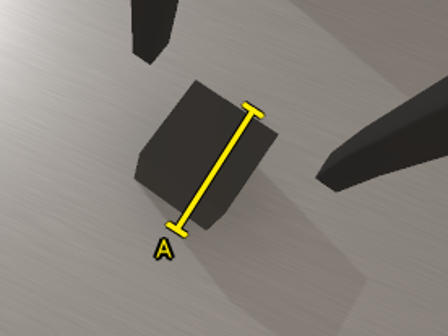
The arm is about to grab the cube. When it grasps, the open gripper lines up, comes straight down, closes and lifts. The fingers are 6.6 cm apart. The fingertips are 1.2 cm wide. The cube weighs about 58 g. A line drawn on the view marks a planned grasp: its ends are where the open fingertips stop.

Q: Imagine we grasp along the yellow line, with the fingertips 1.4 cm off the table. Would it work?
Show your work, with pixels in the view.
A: Open fingertips: [176, 229] and [253, 110]
Way in: clear.
The fingers overlap it by 2.6 cm from their tips.
Width at the pads: 4.0 cm
Once gripped, the pads press on it head-on.
Weight: about 58 g
Center of mass: [201, 158], 0.8 cm horizontally from the middle of where it's gripped
The pads can hold that.
Answer: Yes.
